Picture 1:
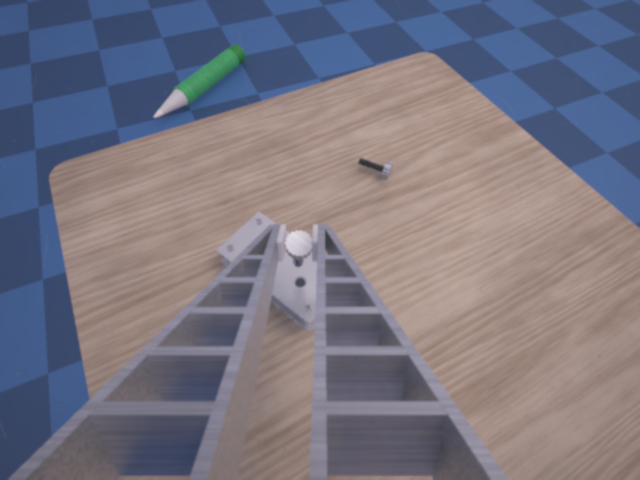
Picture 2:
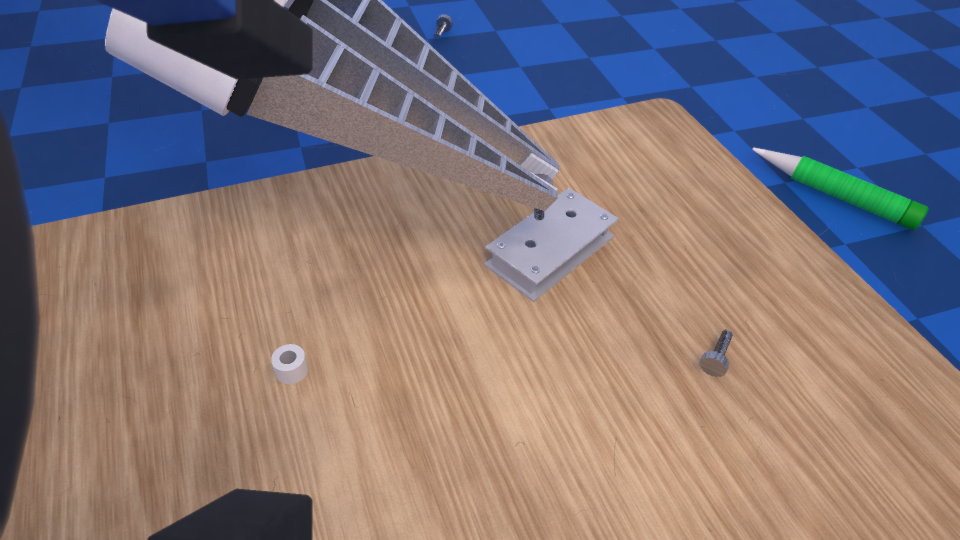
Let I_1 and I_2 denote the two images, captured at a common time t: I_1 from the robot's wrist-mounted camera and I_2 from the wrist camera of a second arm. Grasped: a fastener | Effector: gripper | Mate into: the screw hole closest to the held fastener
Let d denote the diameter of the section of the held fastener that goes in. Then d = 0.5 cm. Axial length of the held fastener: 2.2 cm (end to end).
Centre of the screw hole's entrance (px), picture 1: (300, 281)
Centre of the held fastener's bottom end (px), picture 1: (298, 262)
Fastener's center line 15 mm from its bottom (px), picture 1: (298, 249)
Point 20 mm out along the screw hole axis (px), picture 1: (299, 264)
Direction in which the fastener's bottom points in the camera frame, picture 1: [-0.09, 0.44, 0.89]
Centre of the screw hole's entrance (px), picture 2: (530, 242)
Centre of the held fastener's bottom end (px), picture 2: (539, 217)
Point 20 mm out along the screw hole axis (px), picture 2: (534, 212)
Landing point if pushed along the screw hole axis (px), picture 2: (535, 242)
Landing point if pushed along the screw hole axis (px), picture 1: (298, 277)
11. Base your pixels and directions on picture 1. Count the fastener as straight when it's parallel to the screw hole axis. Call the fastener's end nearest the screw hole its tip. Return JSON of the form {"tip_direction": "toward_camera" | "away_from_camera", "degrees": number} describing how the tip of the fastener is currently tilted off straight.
{"tip_direction": "away_from_camera", "degrees": 6}
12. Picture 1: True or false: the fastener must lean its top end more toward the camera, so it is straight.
False
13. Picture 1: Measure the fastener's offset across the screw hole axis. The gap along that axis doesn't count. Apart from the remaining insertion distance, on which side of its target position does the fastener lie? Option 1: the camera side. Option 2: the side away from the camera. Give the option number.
2
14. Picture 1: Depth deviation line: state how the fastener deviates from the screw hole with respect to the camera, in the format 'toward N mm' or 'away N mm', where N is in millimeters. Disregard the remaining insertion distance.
away 2.4 mm
